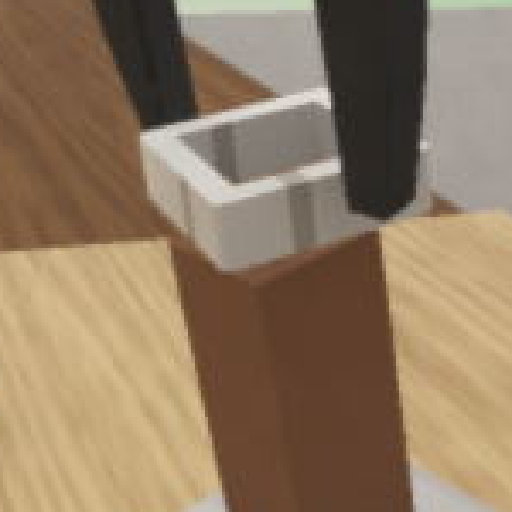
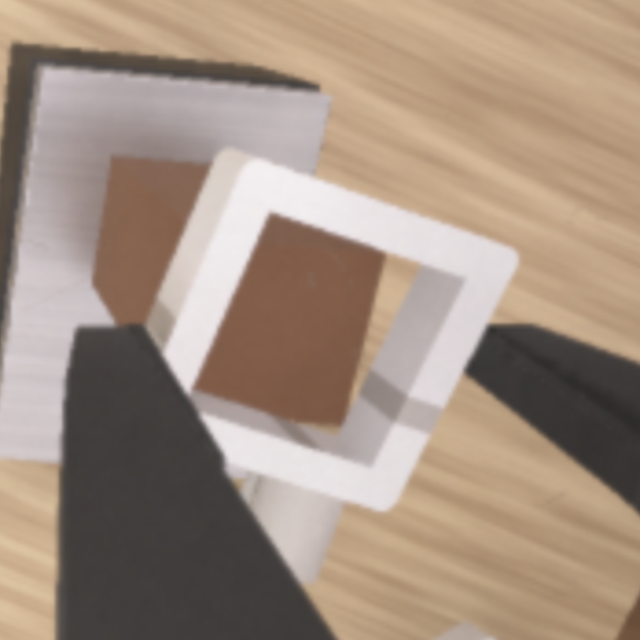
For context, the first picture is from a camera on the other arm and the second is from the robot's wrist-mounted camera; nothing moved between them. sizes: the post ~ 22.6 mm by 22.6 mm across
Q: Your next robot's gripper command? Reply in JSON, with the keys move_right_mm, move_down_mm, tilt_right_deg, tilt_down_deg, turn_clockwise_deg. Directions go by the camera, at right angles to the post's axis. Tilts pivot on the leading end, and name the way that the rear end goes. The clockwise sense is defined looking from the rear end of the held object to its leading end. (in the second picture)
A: {"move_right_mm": -0.4, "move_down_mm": 3.1, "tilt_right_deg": -1, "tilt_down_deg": 2, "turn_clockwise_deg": -13}
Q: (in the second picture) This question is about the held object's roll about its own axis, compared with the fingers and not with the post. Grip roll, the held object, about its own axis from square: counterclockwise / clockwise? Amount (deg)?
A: 18.9° clockwise
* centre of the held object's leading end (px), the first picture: [284, 203]
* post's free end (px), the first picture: [271, 233]
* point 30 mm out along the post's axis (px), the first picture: [240, 43]
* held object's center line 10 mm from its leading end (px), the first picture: [277, 141]
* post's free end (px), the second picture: [274, 334]
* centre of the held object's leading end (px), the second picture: [290, 320]
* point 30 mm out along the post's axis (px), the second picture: [370, 430]
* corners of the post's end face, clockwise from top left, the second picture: [200, 237], [386, 253], [343, 426], [167, 411]
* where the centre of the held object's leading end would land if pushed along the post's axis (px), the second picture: [280, 310]
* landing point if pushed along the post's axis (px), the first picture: [288, 226]
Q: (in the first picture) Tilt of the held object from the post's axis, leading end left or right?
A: left
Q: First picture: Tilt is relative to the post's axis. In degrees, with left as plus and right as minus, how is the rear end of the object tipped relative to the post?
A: -2.3°
